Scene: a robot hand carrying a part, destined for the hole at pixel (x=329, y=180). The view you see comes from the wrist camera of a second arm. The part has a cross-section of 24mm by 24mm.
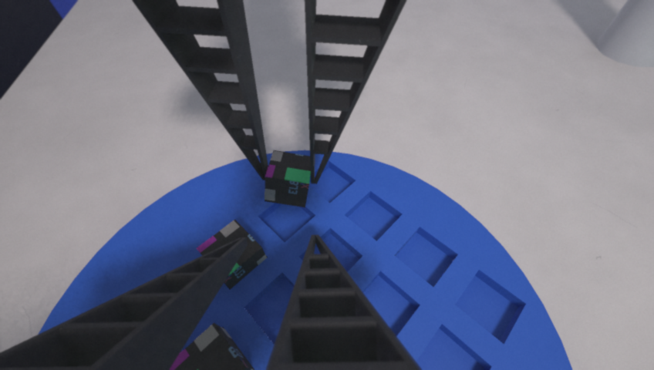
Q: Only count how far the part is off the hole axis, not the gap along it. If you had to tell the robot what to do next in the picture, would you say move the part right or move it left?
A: I'd say move it right.
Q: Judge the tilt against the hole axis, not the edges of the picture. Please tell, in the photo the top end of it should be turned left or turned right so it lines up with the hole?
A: left
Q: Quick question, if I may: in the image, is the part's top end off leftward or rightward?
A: It is off 11° rightward.
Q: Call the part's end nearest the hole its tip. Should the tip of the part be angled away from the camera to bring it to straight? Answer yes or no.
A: yes
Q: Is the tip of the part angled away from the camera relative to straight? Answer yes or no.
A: no
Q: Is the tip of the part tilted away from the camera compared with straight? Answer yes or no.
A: no
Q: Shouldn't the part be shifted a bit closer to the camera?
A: No
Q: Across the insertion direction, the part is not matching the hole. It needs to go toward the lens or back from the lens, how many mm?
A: Back from the lens, 9.2 mm.
